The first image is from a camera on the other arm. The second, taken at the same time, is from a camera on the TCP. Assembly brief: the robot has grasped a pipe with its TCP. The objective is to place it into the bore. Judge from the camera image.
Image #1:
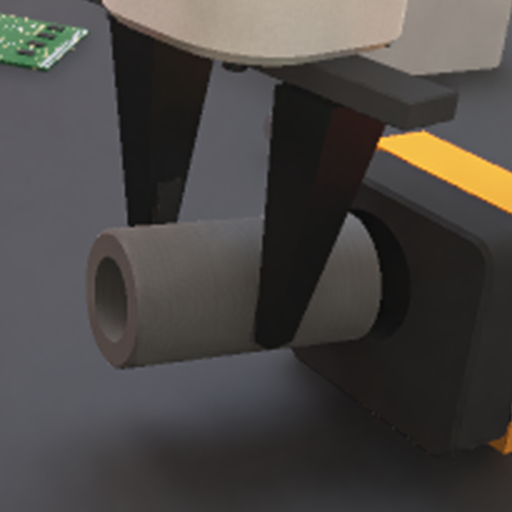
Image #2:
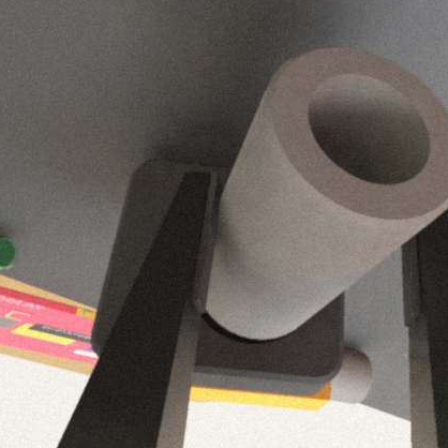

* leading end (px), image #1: (344, 274)
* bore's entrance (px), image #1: (361, 274)
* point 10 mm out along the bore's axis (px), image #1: (330, 282)
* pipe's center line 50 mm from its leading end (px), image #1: (150, 294)
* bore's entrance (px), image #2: (255, 279)
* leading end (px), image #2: (258, 274)
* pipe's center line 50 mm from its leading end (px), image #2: (343, 162)
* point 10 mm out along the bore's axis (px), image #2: (257, 263)
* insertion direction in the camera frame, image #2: [-0.10, 0.48, 0.87]
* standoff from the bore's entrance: 5.3 mm
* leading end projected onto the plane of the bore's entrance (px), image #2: (257, 282)
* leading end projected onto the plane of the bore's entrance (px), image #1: (360, 270)

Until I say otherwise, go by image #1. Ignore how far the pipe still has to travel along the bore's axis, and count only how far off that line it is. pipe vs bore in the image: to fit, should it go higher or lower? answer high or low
low

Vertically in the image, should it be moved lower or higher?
Lower

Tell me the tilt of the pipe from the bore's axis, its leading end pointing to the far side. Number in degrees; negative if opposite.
-9.5

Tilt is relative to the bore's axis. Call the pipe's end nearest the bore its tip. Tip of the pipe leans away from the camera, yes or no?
No

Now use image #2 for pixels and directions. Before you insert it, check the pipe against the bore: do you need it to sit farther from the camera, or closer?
Farther

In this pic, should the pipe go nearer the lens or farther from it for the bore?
Farther
